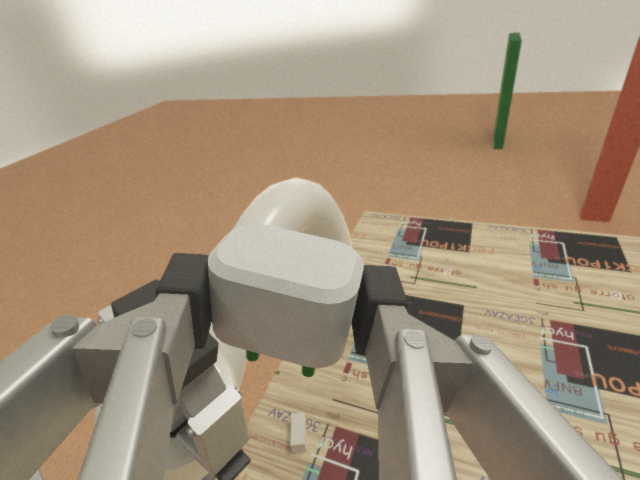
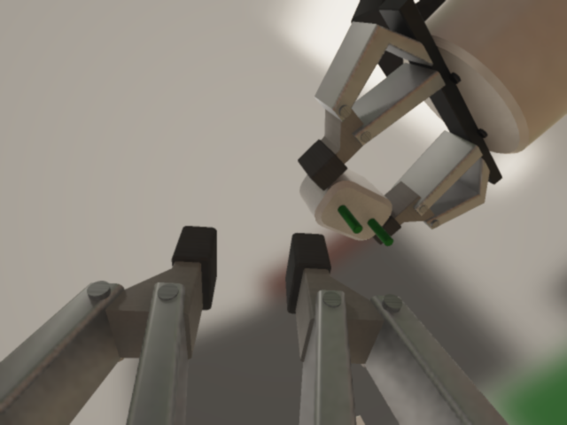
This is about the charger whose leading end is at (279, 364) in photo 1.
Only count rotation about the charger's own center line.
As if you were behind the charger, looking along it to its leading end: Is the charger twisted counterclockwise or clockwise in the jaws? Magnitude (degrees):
16° clockwise
